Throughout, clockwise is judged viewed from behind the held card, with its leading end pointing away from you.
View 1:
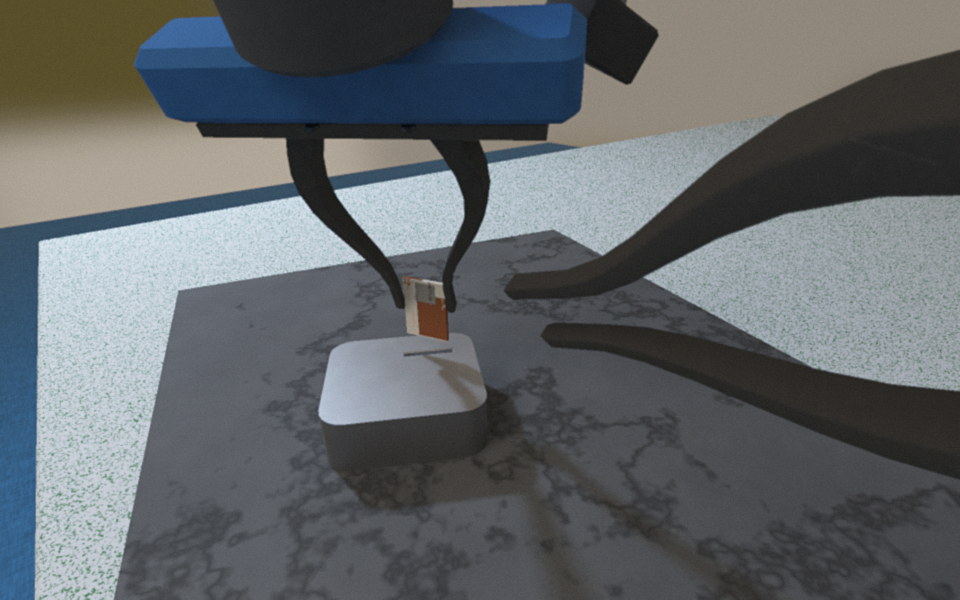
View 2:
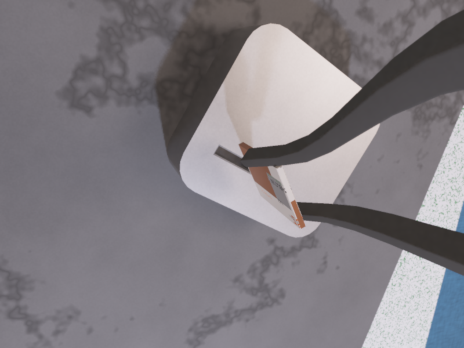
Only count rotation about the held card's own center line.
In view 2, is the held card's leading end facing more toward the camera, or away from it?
away
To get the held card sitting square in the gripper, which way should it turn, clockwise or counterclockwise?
counterclockwise
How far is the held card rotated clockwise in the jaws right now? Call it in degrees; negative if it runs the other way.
14
